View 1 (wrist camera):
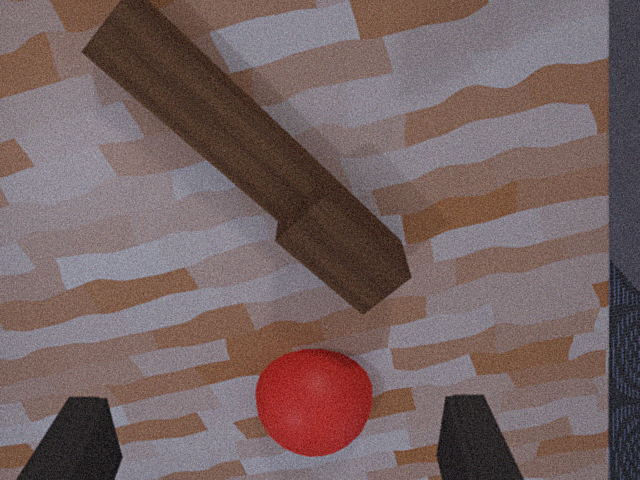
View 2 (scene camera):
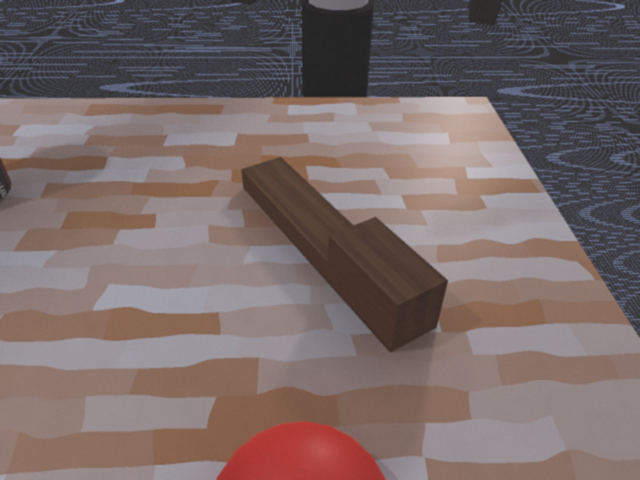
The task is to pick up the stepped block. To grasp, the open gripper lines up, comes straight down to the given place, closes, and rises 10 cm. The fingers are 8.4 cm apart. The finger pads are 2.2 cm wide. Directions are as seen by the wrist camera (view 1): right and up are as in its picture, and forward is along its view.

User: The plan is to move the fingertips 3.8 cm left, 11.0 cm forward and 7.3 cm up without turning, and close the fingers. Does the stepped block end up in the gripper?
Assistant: No.

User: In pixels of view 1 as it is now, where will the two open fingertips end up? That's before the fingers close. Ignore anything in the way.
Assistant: (122, 186) and (304, 185)

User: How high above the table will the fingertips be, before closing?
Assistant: 1.8 cm
